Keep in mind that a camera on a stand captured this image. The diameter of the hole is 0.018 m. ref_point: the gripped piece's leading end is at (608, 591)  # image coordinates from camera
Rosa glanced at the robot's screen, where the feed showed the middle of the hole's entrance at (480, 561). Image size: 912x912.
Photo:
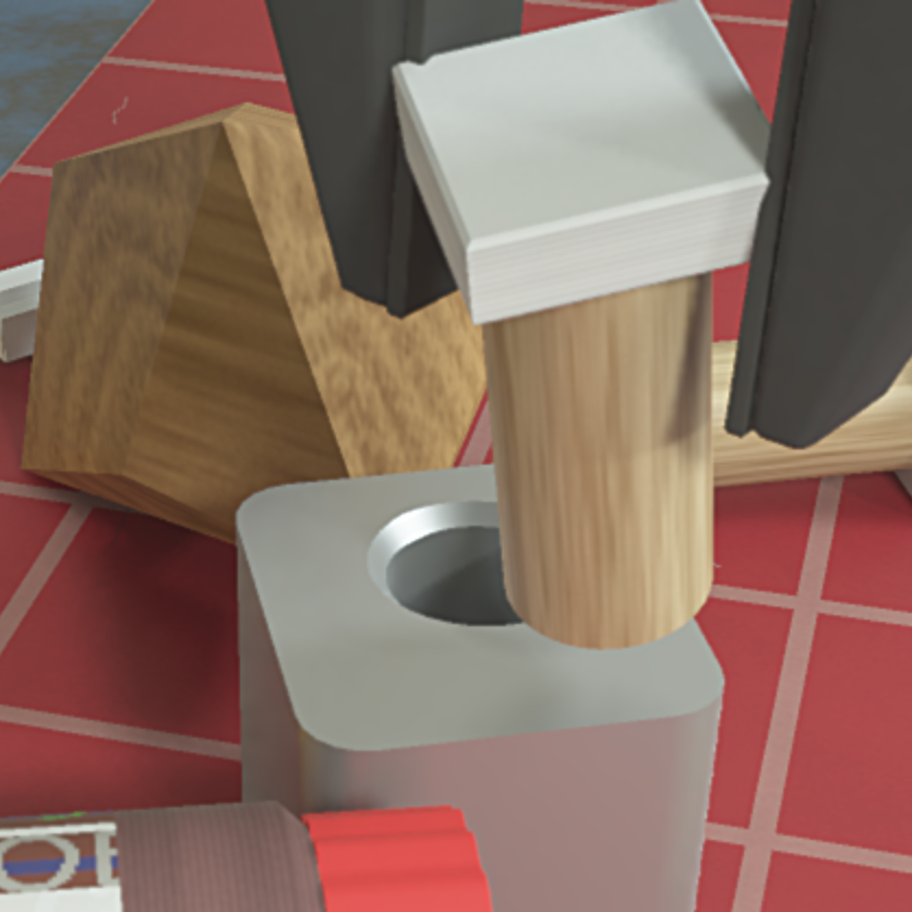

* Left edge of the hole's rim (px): (386, 555)
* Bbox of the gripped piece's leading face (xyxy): [529, 535, 688, 648]
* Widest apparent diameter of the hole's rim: 189 px
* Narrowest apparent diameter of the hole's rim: 104 px
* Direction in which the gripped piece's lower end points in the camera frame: [0.14, 0.65, 0.75]
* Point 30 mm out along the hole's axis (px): (496, 272)
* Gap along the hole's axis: 8.8 mm
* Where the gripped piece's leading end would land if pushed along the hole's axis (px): (601, 673)
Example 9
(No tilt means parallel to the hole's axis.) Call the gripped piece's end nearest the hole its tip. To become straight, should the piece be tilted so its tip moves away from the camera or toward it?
It should be tilted so its tip moves toward the camera.
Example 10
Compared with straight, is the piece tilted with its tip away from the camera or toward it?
It's tilted with its tip away from the camera.
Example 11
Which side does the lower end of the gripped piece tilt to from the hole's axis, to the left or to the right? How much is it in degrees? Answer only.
6 deg right
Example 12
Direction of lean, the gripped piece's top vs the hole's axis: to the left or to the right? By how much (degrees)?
6 deg left
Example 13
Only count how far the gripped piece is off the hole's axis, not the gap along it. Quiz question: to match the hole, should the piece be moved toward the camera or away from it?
Away from it
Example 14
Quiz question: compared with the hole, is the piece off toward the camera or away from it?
Toward it
